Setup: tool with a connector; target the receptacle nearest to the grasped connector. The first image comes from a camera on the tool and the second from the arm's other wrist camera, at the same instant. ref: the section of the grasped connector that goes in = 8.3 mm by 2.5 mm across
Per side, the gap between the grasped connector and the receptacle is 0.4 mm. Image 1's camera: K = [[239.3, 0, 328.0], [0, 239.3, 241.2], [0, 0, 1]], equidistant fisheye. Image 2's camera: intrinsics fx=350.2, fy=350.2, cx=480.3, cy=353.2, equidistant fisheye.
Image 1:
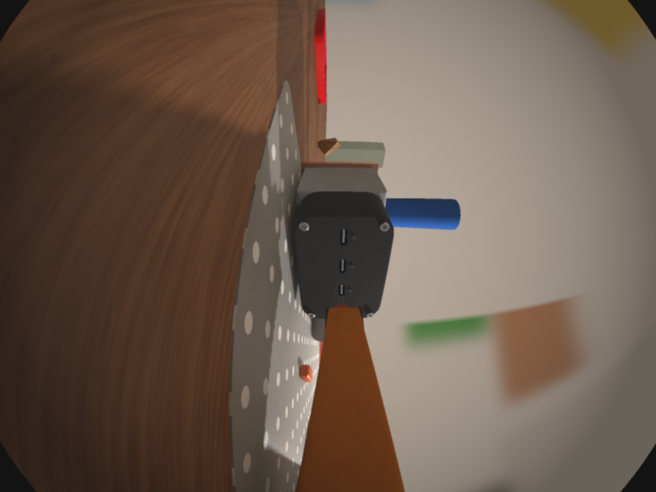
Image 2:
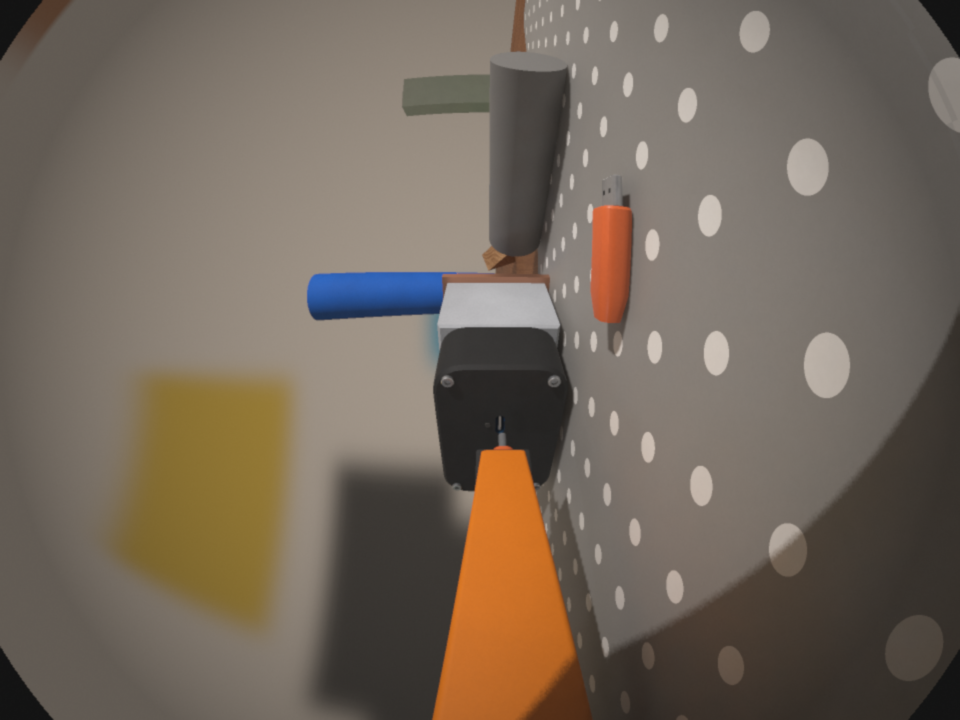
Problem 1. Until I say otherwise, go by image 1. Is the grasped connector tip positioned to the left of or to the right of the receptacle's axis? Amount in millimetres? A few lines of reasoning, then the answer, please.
Leading end at (341, 300), receptacle at (341, 290)
Gap along the axis ≈ 7.3 mm
Pushed straight in, it lands at (340, 290)
Its miss has a component of 1.0 px to the left
Scale that way ≈ 1.91 px/mm
Offset = 1.0 / 1.91 = 0.5 mm
=> left, 0.5 mm
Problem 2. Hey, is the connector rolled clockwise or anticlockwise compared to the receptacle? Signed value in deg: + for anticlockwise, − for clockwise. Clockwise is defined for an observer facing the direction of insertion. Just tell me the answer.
0
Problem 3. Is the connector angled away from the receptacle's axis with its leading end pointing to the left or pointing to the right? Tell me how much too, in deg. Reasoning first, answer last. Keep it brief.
Leading end at (341, 300)
10 mm back along its center line: (341, 316)
If it were straight, that would be at (341, 316)
The difference has a component of 0.0 px to the right
At about 2.12 px/mm, that's 0.0 / 2.12 = 0.0 mm
Its rear end leans asin(0.0 / 10) = 0° that way
=> 0°
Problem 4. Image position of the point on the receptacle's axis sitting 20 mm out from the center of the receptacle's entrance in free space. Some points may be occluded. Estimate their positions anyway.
(342, 320)
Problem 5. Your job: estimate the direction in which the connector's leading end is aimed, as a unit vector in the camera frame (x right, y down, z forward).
[0.01, -0.57, 0.82]
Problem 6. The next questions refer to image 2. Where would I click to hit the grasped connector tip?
(502, 440)
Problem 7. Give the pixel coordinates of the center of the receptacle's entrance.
(499, 424)
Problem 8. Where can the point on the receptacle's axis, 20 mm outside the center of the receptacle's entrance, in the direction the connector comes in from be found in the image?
(501, 469)
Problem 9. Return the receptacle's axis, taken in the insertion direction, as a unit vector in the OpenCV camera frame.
[0.01, -0.56, 0.83]
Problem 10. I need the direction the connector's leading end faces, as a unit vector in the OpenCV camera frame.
[0.01, -0.55, 0.83]
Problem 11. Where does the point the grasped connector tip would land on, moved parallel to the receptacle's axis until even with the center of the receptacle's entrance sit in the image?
(501, 425)
